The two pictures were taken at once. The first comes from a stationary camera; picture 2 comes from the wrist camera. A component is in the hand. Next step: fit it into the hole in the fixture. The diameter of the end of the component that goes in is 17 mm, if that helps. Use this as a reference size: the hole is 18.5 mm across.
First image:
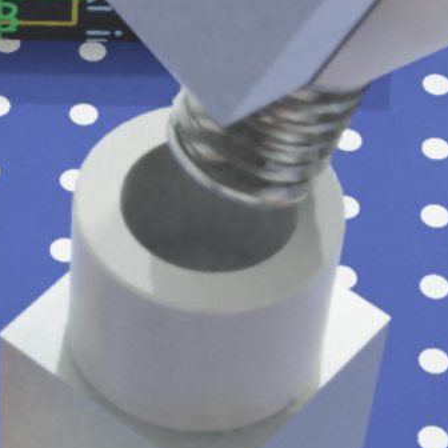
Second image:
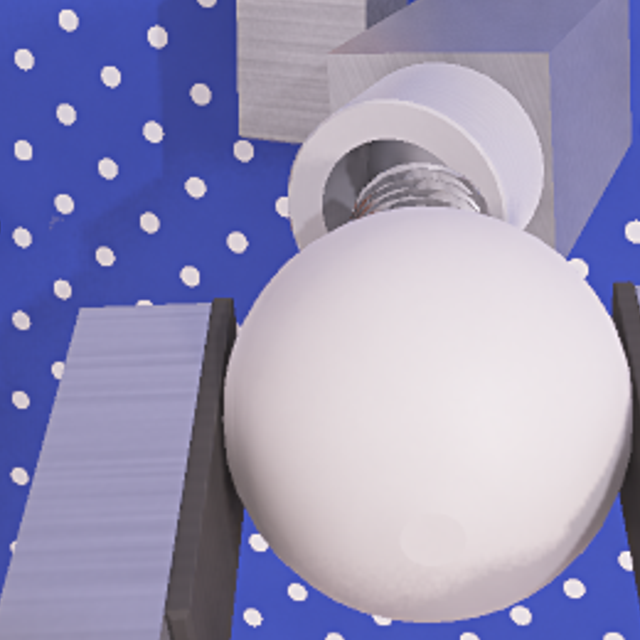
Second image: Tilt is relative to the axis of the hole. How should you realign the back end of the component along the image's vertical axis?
Tilt it up
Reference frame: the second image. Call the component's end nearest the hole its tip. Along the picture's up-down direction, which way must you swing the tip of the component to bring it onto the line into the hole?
Downward
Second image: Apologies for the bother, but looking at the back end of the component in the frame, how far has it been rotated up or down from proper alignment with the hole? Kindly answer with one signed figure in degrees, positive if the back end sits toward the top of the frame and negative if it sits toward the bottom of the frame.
-6°
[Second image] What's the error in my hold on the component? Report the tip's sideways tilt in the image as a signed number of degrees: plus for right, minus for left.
-18°
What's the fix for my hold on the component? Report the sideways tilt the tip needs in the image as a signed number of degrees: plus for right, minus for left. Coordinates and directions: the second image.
18°
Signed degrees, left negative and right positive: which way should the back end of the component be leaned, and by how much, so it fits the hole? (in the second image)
-18°
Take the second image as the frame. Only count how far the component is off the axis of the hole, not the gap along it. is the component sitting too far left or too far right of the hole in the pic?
too far right
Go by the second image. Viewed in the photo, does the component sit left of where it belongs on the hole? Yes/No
No
